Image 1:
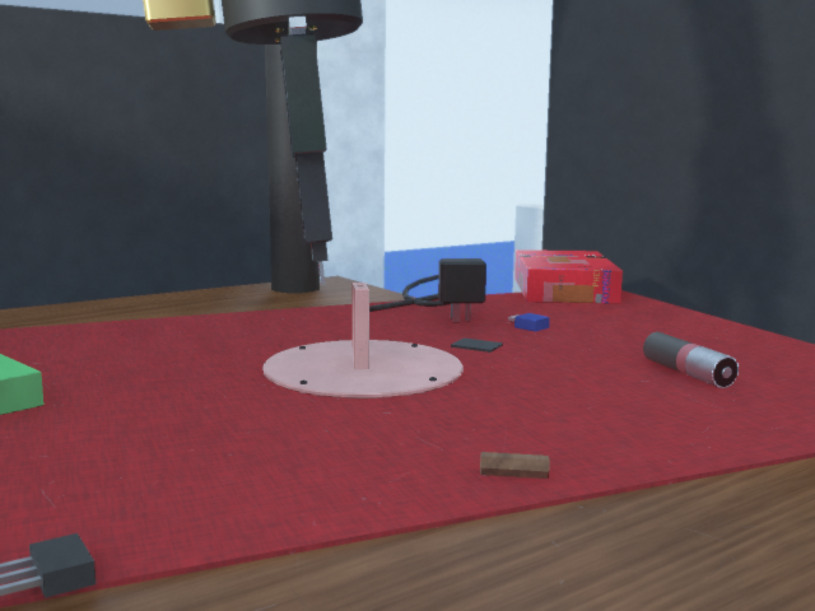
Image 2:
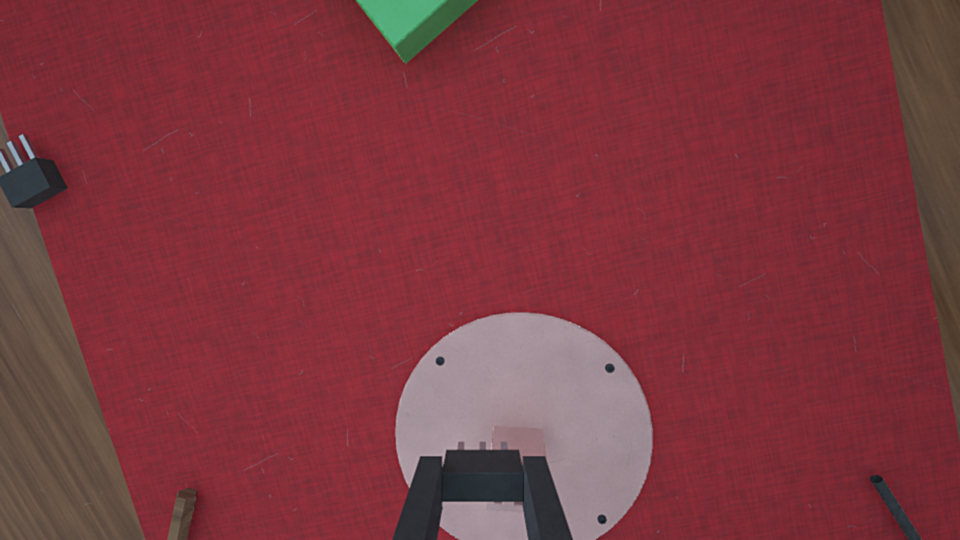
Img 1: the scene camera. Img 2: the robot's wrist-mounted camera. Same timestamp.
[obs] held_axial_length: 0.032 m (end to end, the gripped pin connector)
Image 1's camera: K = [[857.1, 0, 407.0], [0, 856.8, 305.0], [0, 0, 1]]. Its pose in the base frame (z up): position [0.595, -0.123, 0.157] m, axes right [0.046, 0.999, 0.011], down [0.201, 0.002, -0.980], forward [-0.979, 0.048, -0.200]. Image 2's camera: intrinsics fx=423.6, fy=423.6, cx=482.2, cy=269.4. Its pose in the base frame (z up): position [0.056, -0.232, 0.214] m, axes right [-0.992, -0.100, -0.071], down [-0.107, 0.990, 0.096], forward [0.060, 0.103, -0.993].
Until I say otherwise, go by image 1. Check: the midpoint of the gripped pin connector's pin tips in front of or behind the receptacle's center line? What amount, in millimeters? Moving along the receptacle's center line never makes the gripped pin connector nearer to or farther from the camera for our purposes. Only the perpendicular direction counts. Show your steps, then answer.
Image 1: leading end at (322, 283), receptacle at (360, 285)
Image 2: leading end at (482, 444), receptacle at (519, 501)
Let g be the gap along the axis, d the offset away from image 1's camera, and s the offset to the right in image 1
s ≈ -24.3 mm
In image 1 it looks 1.5 mm out along the axis: 0.98 g + 0.18 d = 1.5
In image 2 it looks -13.2 mm across the axis (right is positive): 0.99 d - 0.1 s = -13.2
Solving: g = 4.4 mm, d = -15.8 mm
Final answer: In front, 15.8 mm

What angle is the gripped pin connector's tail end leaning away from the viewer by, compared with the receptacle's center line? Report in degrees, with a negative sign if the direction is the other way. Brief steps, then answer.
If it were straight, the gripped pin connector would be seen about 80° from end-on
It's seen about 84° from end-on
Its tail end leans 84 - 80 = 4° away from the viewer, so its leading end points toward the viewer
Final answer: 4
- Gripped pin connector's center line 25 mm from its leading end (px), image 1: (318, 243)
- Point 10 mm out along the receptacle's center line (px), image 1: (360, 270)
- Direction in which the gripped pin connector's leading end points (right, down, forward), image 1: [0.09, 0.98, 0.14]
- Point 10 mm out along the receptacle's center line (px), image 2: (519, 519)
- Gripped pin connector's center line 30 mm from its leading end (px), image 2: (482, 484)
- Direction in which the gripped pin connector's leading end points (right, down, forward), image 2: [0.00, 0.00, 1.00]
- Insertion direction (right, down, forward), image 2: [0.07, -0.10, 0.99]
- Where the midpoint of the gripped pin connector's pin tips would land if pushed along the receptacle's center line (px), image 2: (483, 438)
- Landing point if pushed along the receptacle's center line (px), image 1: (322, 290)

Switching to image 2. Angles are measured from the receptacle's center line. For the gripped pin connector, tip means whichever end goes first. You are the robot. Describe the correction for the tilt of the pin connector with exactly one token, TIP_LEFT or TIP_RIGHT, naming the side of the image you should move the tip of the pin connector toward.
TIP_RIGHT

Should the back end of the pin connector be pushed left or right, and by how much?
Left, 4°
